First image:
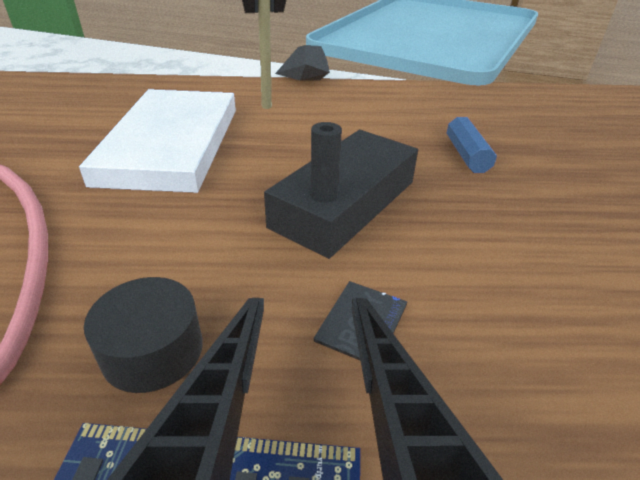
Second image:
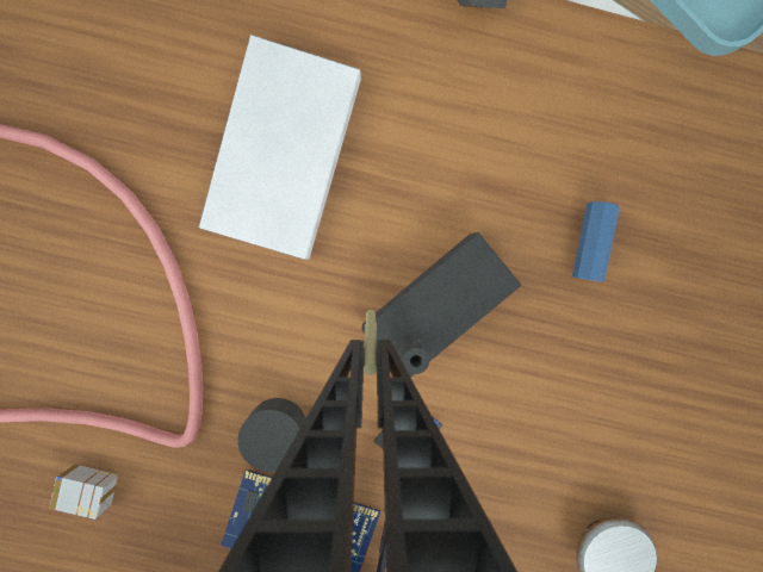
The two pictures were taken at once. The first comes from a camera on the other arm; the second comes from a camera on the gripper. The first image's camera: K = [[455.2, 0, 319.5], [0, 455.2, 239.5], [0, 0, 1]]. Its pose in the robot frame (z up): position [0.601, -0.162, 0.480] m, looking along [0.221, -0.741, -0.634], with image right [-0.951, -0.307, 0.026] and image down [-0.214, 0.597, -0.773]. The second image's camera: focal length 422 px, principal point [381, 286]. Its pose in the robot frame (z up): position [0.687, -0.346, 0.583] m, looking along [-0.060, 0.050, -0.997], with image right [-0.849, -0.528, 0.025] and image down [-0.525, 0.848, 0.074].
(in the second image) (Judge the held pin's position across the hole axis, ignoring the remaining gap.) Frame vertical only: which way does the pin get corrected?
Toward the bottom
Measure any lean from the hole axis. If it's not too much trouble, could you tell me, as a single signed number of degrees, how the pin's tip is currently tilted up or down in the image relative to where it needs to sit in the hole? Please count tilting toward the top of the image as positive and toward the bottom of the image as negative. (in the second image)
+10°
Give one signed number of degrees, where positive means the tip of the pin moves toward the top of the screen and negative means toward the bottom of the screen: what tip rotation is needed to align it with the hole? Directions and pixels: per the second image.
-10
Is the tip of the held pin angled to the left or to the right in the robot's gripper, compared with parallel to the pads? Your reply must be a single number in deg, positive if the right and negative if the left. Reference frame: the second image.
0
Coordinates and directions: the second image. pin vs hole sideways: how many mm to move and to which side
19.7 mm, right
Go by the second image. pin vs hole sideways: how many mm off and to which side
19.7 mm, left
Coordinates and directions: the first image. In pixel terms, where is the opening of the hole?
[326, 128]
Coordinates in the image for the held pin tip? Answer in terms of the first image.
[266, 106]
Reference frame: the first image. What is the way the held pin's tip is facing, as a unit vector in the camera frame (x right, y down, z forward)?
[-0.06, 0.65, 0.76]
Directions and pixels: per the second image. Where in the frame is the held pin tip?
[370, 314]
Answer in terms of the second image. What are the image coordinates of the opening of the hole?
[416, 361]
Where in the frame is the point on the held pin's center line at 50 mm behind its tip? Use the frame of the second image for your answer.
[370, 364]
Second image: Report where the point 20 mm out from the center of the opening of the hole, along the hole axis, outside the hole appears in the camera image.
[421, 374]
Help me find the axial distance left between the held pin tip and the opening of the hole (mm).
1.6 mm
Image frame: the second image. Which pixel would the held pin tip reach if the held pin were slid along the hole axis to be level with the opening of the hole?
[370, 313]
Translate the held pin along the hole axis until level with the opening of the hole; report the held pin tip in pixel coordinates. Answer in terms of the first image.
[266, 110]
